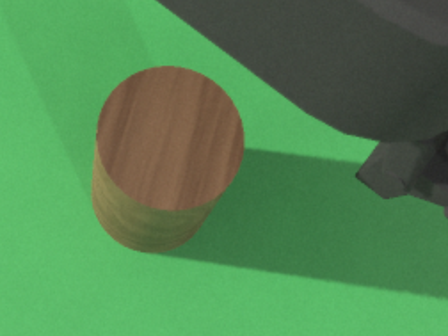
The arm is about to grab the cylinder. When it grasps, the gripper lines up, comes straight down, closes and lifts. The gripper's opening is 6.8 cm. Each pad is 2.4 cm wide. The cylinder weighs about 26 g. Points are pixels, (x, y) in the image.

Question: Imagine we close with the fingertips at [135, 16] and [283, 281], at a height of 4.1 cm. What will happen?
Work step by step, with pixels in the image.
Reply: Way in: clear.
The fingers overlap it by 1.6 cm from their tips.
Width at the pads: 3.0 cm
Once gripped, the pads press on it head-on.
Weight: about 26 g
Center of mass: [159, 167], 0.8 cm horizontally from the middle of where it's gripped
The pads can hold that.
Answer: It's held firmly, and lifts cleanly.
